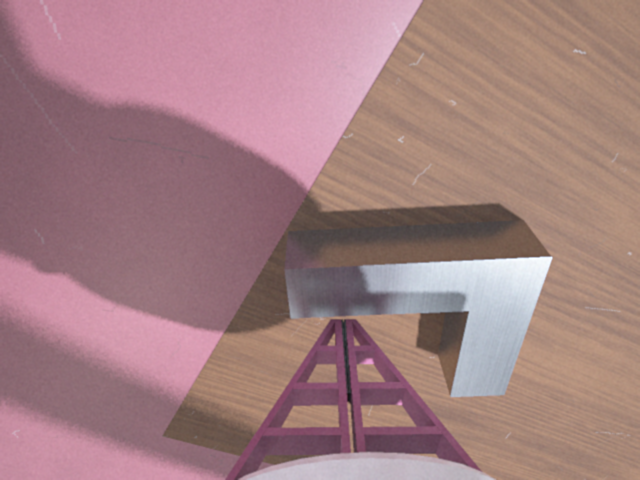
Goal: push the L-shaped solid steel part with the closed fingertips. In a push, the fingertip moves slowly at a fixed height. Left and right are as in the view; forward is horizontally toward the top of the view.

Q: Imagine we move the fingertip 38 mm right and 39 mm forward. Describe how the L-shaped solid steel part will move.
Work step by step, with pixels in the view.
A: The push goes from (343, 324) to (463, 239).
In the view, it goes mostly right.
The center of mass is at (437, 295).
The push's line passes above the center of mass.
Pushing right, above the center of mass, turns it clockwise.
Answer: It slides, and turns clockwise by about 35° (seen from above).

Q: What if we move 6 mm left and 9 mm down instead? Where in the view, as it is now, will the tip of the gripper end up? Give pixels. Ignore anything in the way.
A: (327, 307)

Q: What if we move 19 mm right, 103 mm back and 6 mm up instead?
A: (374, 473)

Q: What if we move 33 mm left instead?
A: (255, 325)

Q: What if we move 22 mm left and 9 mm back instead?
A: (284, 341)
